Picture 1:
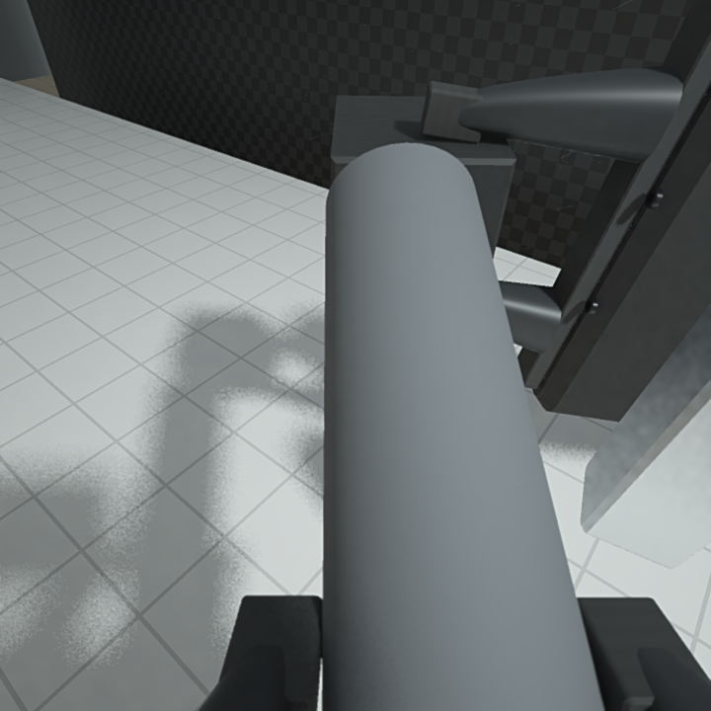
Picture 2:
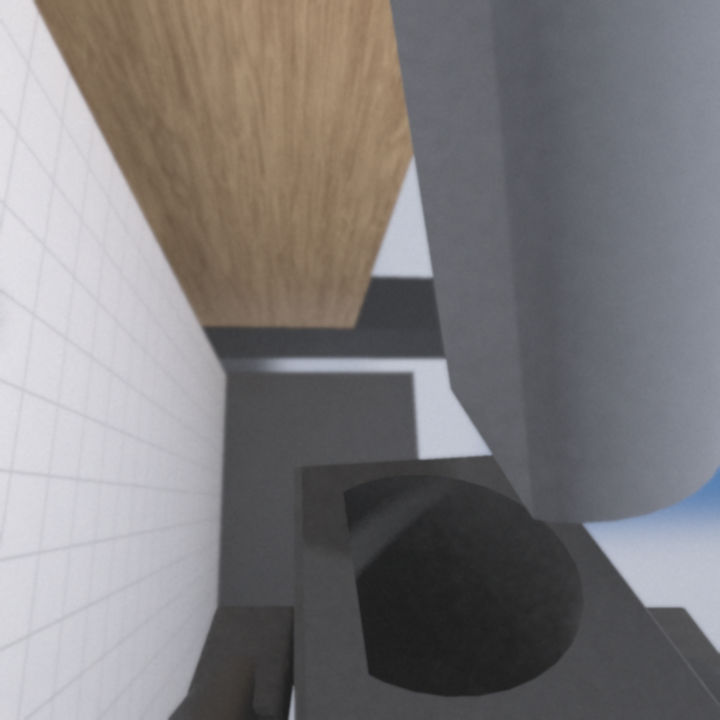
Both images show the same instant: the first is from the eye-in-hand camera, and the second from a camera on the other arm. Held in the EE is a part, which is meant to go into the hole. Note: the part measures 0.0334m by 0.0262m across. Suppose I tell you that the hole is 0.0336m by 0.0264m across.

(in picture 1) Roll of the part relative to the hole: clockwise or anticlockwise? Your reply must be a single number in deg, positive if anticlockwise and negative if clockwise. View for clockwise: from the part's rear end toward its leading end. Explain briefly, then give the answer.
Across its leading end, its midline runs from x=325, y=212 to x=474, y=208
Matched to the hole, that would run from x=325, y=211 to x=473, y=209
So it's rolled about 1° anticlockwise
Final answer: 1
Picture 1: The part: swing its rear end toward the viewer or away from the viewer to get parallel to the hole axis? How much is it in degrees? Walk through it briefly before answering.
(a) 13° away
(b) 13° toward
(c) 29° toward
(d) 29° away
If it were straight, the part would be seen about 28° from end-on
It's seen about 41° from end-on
Its rear end leans 41 - 28 = 13° away from the viewer, so its leading end points toward the viewer
Final answer: b
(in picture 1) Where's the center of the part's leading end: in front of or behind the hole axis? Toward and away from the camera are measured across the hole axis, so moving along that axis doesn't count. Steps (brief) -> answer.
Picture 1: leading end at x=400, y=210, hole at x=414, y=241
Picture 2: leading end at x=558, y=421, hole at x=432, y=557
Let g be the gap along the axis, d the offset away from picture 1's camera, and s the offset to the right in picture 1
s ≈ -2.3 mm
In picture 1 it looks -7.2 mm out along the axis: 0.52 g + 0.85 d + 0.01 s = -7.2
In picture 2 it looks 17.6 mm out along the axis: 0.73 g - 0.34 d - 0.6 s = 17.6
Solving: g = 14.2 mm, d = -17.1 mm
Final answer: In front
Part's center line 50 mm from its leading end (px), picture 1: x=423, y=410
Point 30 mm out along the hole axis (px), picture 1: x=424, y=311
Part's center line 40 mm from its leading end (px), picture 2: x=539, y=50
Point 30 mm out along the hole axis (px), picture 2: x=451, y=319
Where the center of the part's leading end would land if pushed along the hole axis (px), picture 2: x=541, y=516
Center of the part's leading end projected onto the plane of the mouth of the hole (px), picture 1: x=396, y=182
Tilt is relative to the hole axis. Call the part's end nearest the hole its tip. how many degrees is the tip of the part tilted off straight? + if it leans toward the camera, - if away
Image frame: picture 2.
-7°
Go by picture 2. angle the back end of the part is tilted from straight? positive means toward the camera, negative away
+7°
